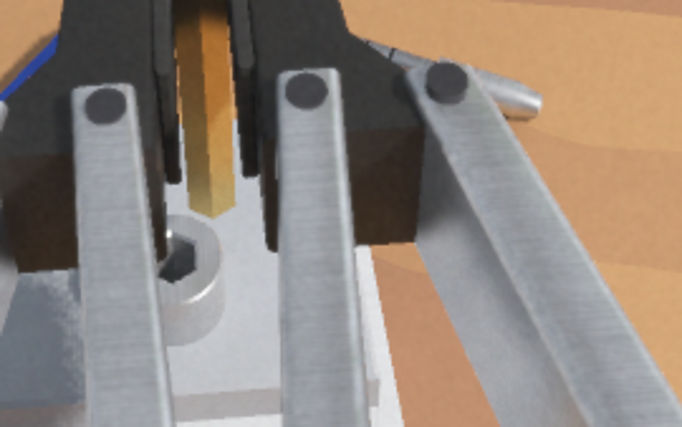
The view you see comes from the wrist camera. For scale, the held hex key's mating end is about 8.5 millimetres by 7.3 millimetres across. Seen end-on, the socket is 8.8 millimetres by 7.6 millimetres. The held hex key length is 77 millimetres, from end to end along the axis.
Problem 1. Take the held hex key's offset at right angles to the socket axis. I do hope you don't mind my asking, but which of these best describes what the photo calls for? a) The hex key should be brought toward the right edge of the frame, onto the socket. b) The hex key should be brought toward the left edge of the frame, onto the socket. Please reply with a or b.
b
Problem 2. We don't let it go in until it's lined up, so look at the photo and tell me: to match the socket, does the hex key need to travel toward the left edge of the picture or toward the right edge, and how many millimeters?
Toward the left edge, 7 mm
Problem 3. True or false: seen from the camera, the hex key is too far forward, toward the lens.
False
